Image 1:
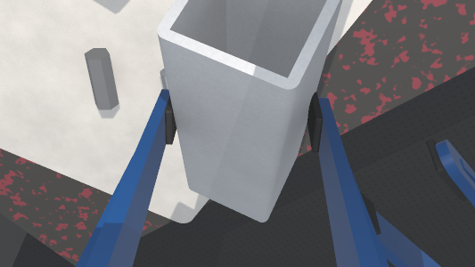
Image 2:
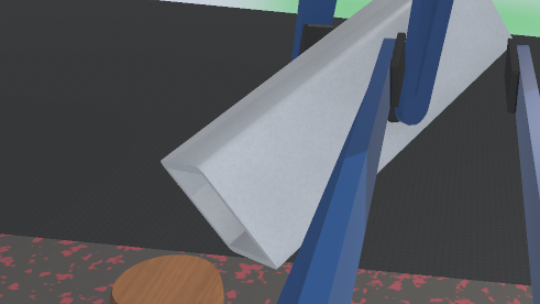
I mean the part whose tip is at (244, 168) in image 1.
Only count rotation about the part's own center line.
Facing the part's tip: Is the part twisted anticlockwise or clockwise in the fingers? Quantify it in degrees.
Anticlockwise, 22°
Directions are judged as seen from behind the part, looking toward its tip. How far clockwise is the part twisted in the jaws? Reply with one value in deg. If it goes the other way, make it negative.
22
